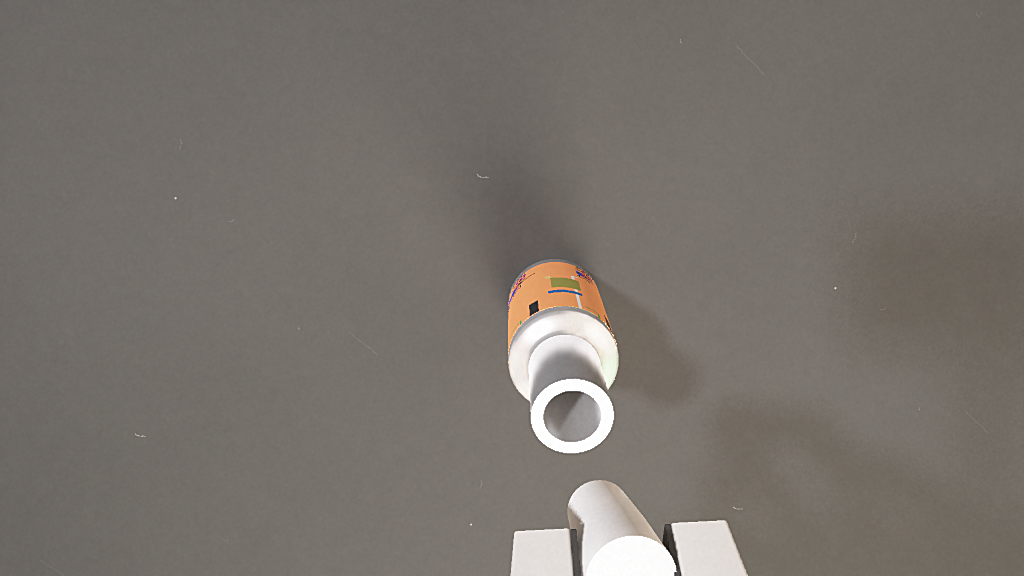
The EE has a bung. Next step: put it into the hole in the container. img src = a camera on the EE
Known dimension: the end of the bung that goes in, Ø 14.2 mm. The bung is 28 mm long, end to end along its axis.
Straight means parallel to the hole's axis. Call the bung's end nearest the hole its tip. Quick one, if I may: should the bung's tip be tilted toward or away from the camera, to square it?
Toward
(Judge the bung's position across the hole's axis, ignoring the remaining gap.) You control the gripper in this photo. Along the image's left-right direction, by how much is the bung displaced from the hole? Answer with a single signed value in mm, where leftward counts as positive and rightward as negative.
-2.2 mm
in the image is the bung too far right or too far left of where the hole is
too far right
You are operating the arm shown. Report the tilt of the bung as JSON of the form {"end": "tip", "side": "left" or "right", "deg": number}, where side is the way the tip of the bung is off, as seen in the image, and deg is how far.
{"end": "tip", "side": "left", "deg": 7}
